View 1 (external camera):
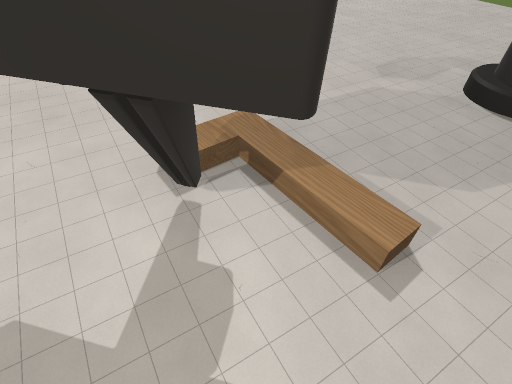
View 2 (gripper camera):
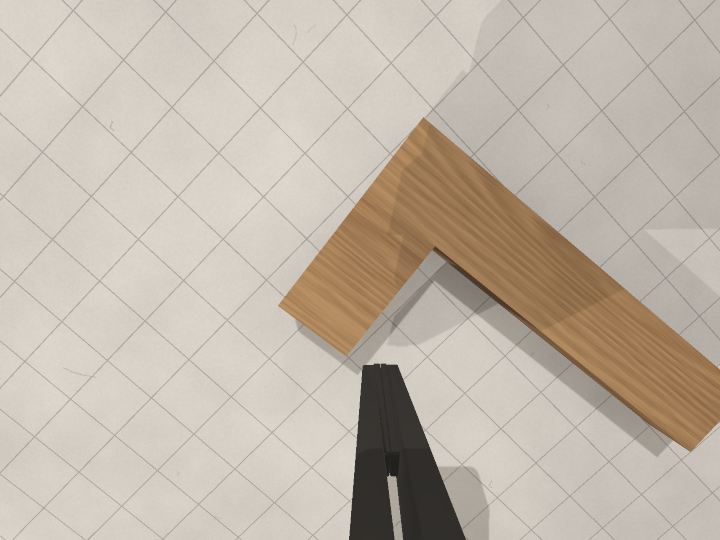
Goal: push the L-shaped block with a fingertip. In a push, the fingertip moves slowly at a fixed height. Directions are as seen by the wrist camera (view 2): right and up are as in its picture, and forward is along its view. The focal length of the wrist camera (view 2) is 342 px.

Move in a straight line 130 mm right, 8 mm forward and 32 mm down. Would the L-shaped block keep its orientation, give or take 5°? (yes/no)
yes

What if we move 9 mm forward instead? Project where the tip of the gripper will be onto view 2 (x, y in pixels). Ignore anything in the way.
(378, 365)

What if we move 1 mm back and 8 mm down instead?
(379, 395)

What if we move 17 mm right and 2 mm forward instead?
(425, 370)
